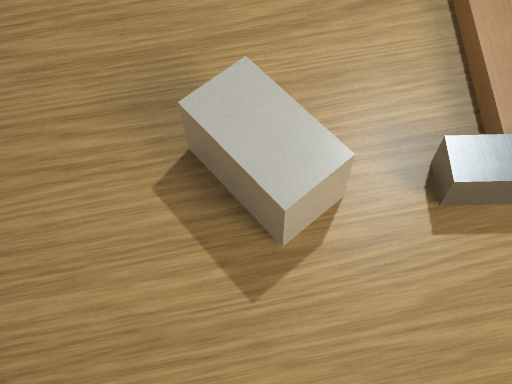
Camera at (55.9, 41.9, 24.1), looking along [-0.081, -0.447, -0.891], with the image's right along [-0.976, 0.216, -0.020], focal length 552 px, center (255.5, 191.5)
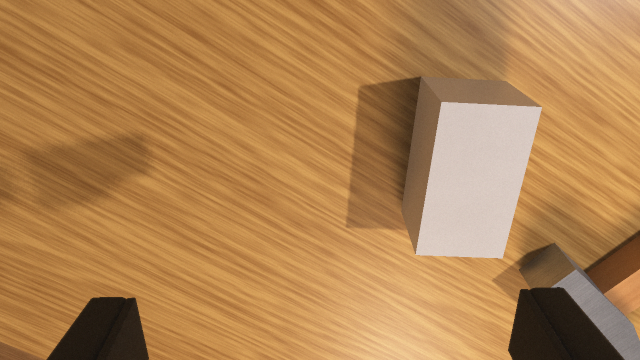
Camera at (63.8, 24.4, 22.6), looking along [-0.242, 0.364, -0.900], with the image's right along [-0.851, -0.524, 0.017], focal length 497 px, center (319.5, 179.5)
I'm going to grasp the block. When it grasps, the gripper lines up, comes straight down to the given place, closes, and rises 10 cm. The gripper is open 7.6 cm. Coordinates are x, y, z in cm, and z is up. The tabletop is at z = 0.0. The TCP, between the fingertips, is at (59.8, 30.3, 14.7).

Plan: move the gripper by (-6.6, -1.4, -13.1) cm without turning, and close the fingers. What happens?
It's held firmly, and lifts cleanly.

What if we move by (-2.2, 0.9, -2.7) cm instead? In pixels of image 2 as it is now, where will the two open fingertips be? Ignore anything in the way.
(234, 312) and (514, 306)

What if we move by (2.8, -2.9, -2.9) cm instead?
(117, 98) and (457, 92)

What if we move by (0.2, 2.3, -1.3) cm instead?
(116, 350) and (427, 343)

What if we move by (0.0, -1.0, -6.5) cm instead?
(218, 161) and (459, 156)
